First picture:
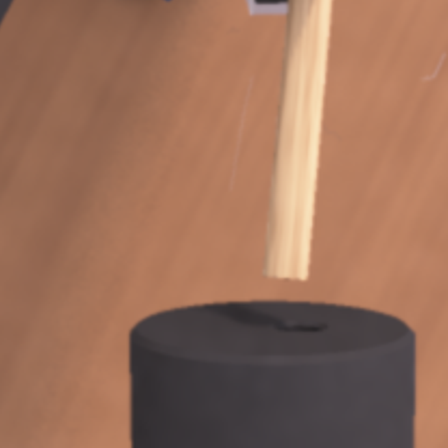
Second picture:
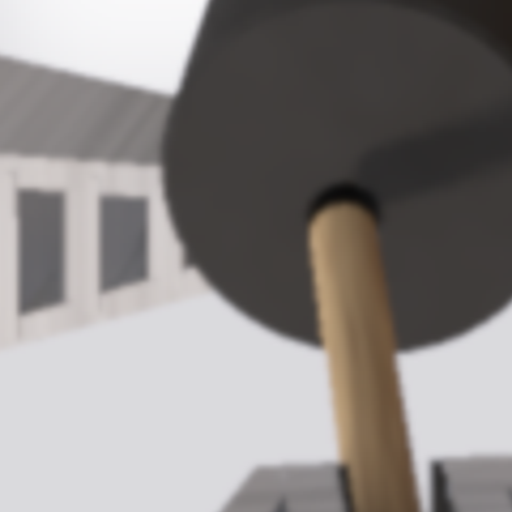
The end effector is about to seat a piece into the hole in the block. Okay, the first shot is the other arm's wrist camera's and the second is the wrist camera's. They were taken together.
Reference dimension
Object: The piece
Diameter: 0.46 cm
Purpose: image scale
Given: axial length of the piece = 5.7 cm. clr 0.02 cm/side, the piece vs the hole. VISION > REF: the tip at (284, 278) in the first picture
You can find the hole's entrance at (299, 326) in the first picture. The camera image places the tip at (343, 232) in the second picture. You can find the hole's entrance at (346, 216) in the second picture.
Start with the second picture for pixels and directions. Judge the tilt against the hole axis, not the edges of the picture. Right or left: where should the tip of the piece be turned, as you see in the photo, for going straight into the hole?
right

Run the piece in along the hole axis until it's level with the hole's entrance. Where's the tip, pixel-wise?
(347, 198)

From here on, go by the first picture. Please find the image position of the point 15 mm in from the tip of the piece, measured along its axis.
(297, 133)

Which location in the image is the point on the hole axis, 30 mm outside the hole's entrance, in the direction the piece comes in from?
(299, 31)

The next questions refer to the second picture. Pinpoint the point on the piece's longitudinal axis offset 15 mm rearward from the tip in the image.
(363, 374)

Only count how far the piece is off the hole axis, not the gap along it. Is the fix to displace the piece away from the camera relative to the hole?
Yes

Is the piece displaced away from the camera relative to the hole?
No

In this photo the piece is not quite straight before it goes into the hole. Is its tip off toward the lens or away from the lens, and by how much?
Toward the lens, 6°

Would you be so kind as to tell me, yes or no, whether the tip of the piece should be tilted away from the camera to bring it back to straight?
Yes

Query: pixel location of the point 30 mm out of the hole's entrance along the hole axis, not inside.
(313, 467)

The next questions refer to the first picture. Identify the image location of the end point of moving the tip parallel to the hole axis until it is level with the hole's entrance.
(284, 326)

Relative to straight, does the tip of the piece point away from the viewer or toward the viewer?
toward
